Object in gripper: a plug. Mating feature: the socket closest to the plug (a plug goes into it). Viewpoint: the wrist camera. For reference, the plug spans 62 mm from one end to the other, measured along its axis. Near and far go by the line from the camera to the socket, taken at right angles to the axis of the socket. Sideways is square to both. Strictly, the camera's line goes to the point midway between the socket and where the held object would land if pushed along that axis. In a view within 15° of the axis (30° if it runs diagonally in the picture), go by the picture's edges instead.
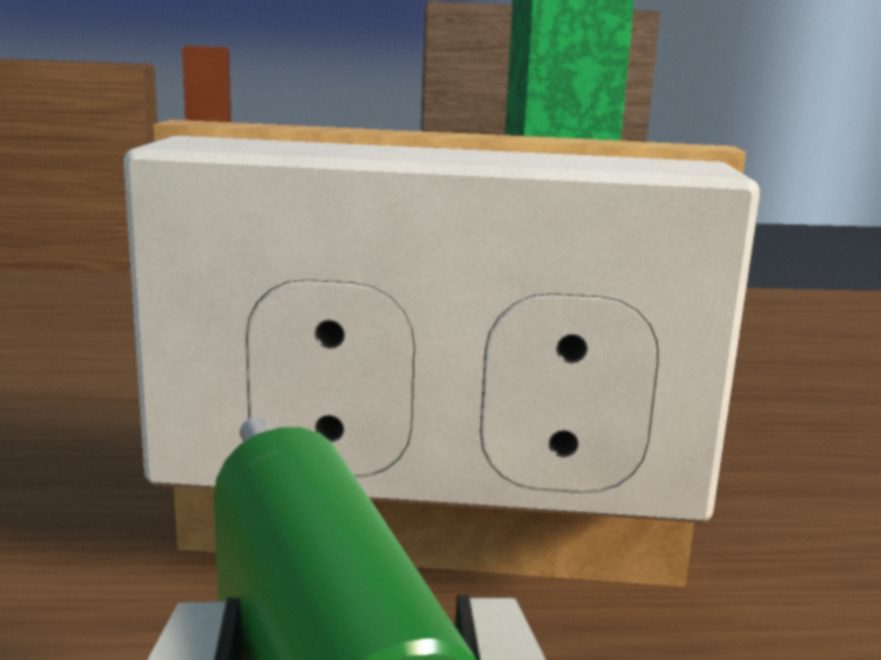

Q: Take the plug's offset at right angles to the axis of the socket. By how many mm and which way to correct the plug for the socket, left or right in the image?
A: 2.8 mm right
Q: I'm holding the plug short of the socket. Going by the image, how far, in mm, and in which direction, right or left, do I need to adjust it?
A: 2.8 mm, right
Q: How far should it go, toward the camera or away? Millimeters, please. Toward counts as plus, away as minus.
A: +4.3 mm
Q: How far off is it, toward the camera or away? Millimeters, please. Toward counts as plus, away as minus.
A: -4.3 mm
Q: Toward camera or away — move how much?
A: 4.3 mm toward the camera.
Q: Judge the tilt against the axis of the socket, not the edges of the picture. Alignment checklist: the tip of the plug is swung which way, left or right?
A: left
